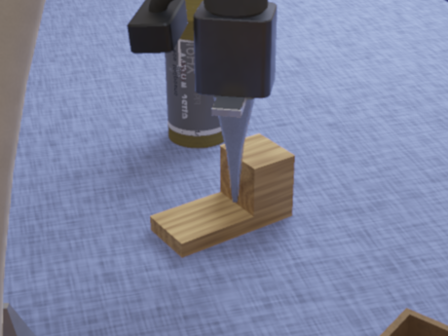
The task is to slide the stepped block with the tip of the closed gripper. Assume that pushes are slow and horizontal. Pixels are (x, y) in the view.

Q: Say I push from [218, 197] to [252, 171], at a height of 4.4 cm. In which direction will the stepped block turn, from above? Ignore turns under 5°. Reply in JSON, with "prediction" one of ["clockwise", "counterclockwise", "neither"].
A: {"prediction": "counterclockwise"}
